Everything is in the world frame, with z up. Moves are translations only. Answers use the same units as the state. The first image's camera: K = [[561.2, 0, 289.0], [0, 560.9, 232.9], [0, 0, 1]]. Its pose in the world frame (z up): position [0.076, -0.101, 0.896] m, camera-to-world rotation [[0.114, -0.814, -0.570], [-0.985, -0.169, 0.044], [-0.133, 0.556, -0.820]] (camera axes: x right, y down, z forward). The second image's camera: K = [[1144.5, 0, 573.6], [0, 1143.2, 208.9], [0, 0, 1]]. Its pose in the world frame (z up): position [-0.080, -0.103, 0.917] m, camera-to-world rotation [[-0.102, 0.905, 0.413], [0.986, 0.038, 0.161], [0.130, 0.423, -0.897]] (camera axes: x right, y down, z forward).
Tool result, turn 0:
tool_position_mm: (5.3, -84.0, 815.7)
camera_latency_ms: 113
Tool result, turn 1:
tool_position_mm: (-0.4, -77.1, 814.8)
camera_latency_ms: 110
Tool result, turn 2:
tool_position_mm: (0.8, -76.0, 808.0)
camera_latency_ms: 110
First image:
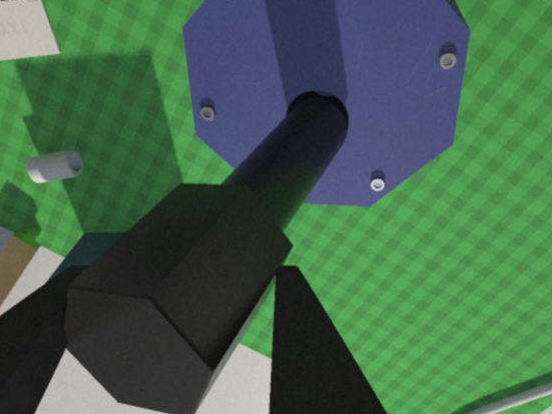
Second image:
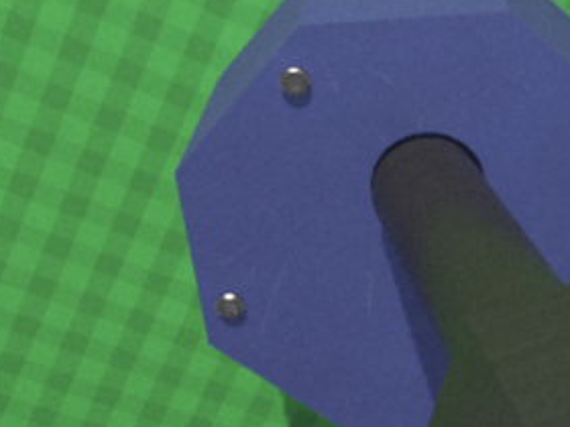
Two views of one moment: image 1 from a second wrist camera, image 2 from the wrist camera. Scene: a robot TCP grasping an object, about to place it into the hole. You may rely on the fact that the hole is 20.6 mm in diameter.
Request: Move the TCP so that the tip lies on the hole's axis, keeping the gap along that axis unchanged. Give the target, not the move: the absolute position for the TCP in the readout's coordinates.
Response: (1.6, -75.3, 808.0)
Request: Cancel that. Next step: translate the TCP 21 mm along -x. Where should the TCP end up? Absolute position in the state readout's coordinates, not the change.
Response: (-20.2, -76.0, 808.0)
